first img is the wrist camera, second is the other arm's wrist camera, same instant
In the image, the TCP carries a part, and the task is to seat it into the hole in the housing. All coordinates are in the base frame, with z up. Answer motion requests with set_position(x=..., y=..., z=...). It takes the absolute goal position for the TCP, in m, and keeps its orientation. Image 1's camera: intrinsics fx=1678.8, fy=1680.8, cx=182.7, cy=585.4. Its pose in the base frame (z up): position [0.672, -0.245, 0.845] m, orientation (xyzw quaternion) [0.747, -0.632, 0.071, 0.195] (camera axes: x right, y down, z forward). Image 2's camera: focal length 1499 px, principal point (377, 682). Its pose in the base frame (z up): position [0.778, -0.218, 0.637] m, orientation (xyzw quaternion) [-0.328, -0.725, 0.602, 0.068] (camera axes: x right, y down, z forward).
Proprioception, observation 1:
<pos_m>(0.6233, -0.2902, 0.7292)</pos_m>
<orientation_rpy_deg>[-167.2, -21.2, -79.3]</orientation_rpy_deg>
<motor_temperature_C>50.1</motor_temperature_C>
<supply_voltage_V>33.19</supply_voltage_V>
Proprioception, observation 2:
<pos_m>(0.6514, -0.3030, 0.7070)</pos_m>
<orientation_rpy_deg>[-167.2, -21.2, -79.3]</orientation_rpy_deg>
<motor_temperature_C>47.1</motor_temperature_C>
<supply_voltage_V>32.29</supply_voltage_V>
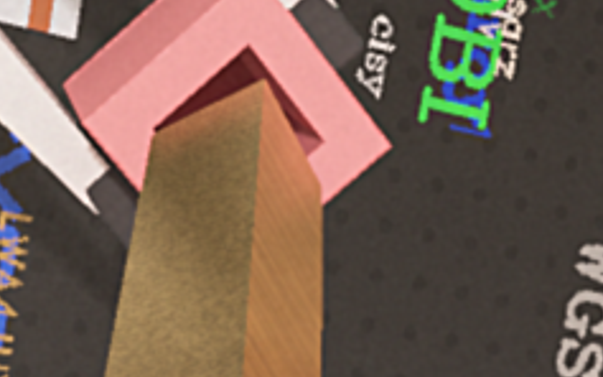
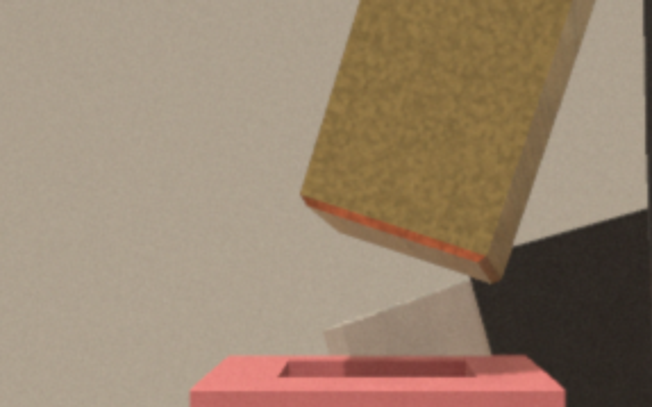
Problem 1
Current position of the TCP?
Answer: (0.6514, -0.3030, 0.7070)
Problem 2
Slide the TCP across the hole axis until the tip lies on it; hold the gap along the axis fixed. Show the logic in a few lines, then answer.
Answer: Now at (0.6514, -0.3030, 0.7070)
Move by (0.0017, -0.0014, 0.0007)
x: 0.6514 + 0.0017 = 0.6531
y: -0.3030 - 0.0014 = -0.3044
z: 0.7070 + 0.0007 = 0.7077
Answer: set_position(x=0.6531, y=-0.3044, z=0.7077)
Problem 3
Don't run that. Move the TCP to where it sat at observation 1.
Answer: set_position(x=0.6233, y=-0.2902, z=0.7292)
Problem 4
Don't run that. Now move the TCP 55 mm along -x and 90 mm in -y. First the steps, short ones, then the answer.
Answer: Now at (0.6514, -0.3030, 0.7070)
Move by (-0.0550, -0.0900, 0.0000)
x: 0.6514 - 0.0550 = 0.5964
y: -0.3030 - 0.0900 = -0.3930
z: 0.7070 + 0.0000 = 0.7070
Answer: set_position(x=0.5964, y=-0.3930, z=0.7070)
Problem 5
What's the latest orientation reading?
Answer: [-167.2, -21.2, -79.3]
